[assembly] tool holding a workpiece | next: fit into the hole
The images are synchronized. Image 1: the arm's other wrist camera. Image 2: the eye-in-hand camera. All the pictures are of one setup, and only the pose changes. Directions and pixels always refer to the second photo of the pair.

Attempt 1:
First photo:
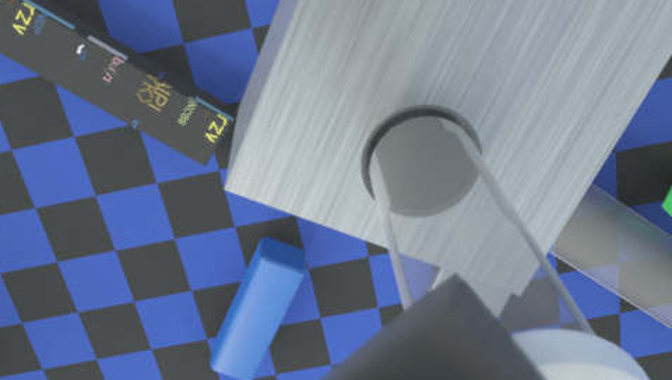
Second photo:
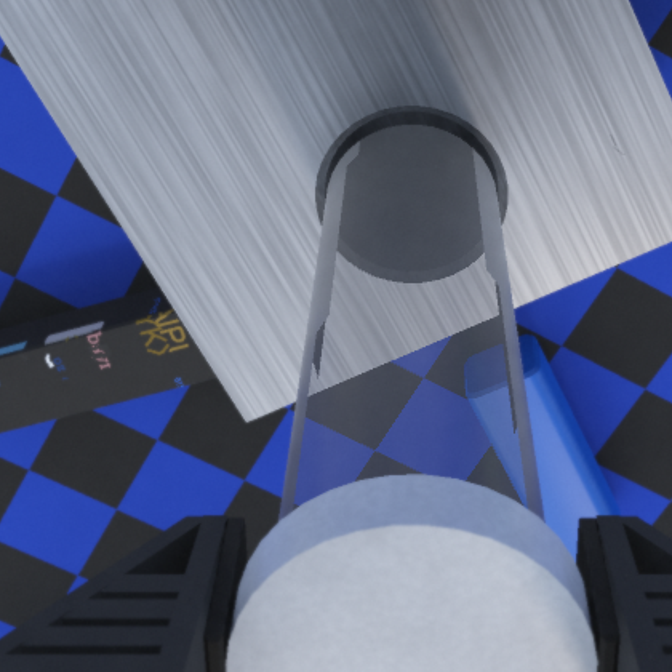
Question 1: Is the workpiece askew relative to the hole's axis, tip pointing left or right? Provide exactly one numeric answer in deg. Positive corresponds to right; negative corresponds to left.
0
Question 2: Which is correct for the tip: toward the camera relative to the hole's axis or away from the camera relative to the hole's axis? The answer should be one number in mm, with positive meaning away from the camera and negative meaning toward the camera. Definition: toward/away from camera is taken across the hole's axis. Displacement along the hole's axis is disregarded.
0.0
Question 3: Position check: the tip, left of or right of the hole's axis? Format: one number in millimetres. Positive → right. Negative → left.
0.0
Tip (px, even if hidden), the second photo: (411, 202)
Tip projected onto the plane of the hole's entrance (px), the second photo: (411, 197)
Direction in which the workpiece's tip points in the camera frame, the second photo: [0.00, -0.41, 0.91]
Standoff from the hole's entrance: 2.2 mm

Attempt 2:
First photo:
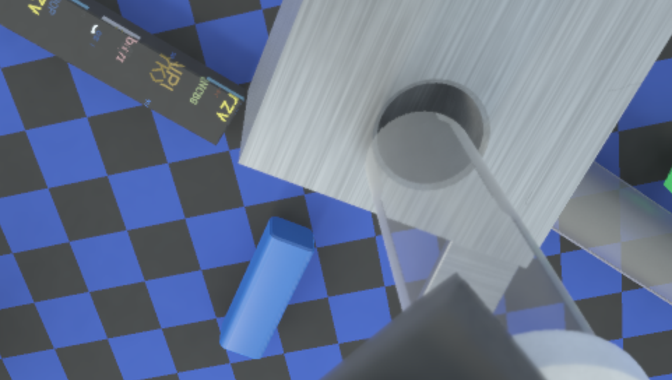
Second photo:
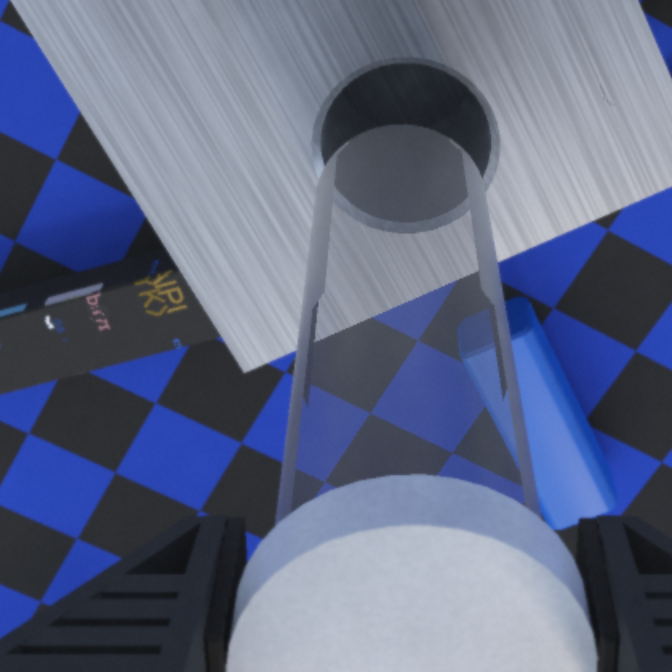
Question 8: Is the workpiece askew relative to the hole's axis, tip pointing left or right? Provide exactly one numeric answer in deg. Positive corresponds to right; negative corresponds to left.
-1
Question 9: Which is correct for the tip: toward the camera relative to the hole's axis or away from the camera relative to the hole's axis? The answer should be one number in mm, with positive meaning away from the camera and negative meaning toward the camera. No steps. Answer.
5.4
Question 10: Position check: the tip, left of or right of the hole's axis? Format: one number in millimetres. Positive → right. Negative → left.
-0.8
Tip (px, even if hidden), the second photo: (400, 202)
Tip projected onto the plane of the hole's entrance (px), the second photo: (400, 178)
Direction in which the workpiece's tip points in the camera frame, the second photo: [-0.02, -0.41, 0.91]
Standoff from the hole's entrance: 9.9 mm

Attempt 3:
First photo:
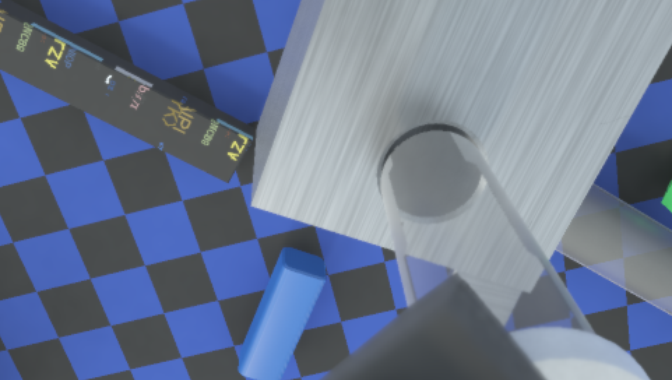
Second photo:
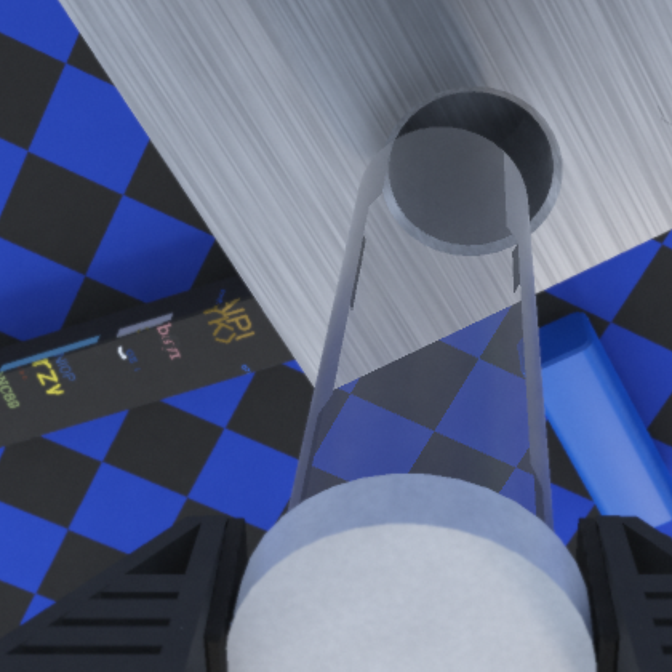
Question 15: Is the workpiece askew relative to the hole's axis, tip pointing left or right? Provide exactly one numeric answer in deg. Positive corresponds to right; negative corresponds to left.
3
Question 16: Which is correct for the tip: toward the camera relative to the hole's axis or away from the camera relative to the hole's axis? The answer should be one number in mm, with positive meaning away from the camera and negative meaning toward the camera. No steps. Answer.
-1.1
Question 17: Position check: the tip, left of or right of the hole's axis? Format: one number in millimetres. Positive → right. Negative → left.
-5.1
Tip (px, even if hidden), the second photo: (442, 204)
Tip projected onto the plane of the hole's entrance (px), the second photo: (440, 169)
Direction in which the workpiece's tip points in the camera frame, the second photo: [0.05, -0.41, 0.91]
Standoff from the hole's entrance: 15.2 mm
